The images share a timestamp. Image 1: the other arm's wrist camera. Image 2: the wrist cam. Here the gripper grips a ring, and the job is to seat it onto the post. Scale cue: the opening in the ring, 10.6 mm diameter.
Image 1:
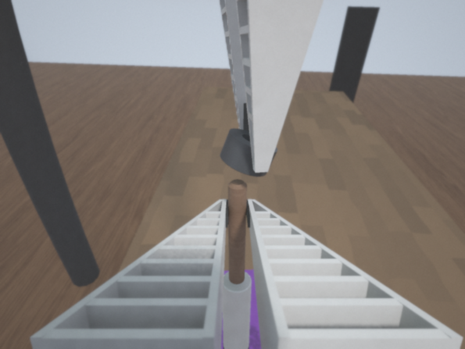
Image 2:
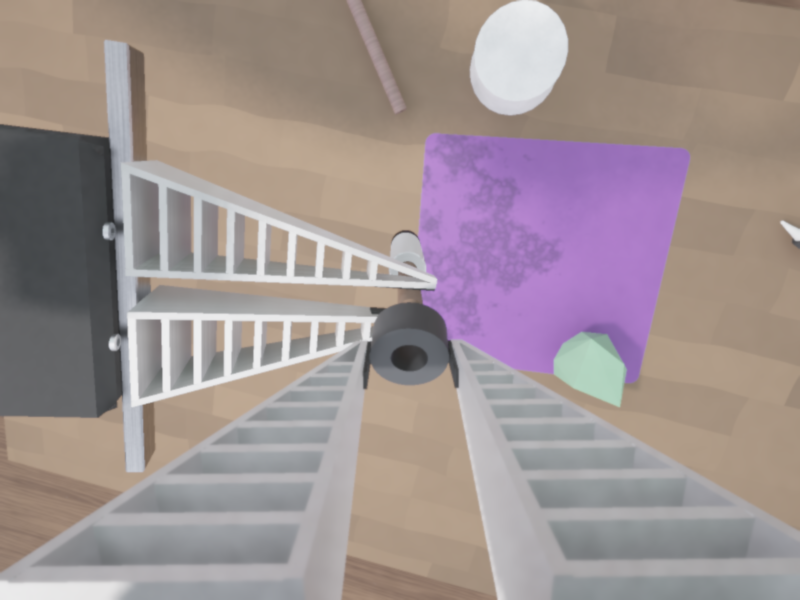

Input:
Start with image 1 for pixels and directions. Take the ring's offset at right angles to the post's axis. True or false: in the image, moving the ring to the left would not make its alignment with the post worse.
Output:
True

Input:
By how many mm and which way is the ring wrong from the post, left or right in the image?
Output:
2 mm right

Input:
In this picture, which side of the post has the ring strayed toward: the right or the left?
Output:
It has strayed toward the right.

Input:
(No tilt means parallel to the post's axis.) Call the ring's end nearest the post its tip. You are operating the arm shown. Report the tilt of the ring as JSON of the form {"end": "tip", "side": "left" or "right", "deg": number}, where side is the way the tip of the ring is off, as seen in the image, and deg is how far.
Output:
{"end": "tip", "side": "left", "deg": 21.1}

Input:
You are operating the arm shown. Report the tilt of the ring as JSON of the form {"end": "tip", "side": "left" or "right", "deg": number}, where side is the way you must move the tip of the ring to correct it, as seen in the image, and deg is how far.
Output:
{"end": "tip", "side": "right", "deg": 21.1}
